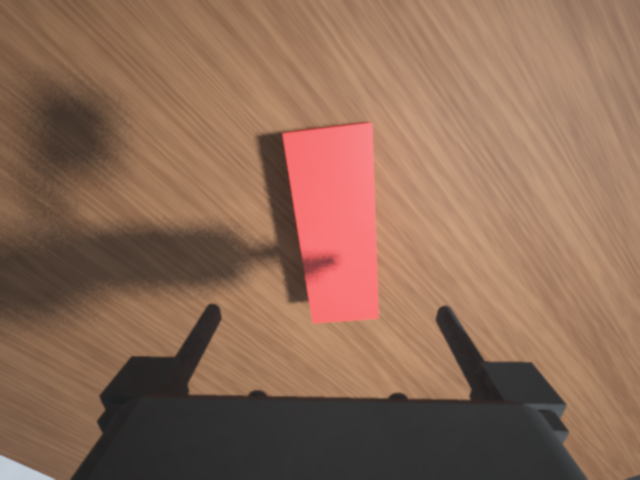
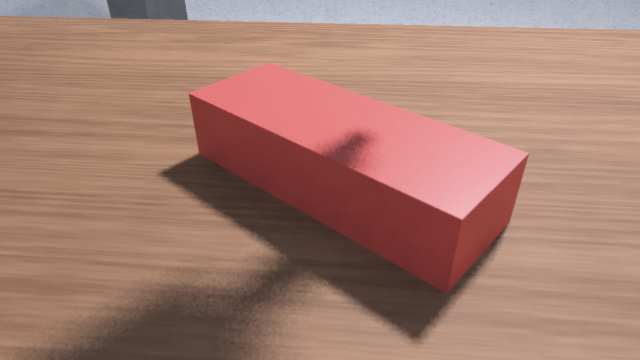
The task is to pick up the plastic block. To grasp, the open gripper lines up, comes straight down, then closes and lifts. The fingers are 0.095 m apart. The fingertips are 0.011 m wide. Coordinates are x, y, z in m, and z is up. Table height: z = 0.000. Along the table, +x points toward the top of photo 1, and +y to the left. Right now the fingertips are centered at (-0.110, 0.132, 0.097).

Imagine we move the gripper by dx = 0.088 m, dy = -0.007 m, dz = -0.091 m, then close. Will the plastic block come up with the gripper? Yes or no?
No
